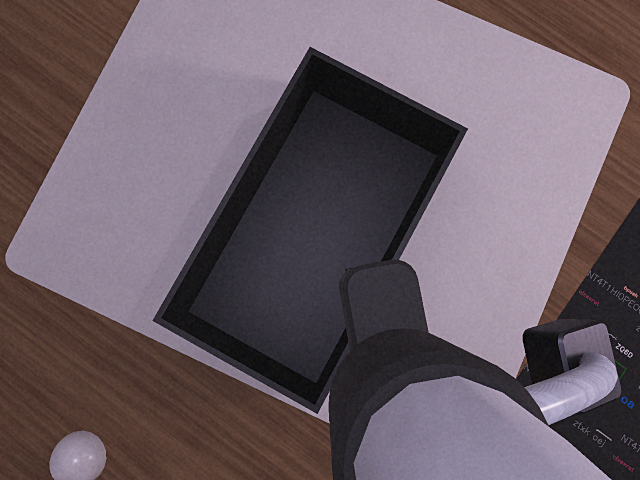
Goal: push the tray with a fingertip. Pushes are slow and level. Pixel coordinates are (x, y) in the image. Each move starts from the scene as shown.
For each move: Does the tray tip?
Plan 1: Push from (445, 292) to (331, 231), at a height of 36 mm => No.
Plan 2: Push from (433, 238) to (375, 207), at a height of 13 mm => No.
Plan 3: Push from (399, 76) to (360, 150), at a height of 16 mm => No.
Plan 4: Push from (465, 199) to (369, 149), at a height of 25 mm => No.
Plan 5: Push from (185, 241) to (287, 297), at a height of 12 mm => No.
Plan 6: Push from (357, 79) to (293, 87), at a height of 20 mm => No.
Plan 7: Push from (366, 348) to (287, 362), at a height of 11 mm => No.
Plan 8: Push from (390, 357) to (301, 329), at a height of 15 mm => No.
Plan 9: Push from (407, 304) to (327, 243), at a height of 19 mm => No.
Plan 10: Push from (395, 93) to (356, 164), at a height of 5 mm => No.
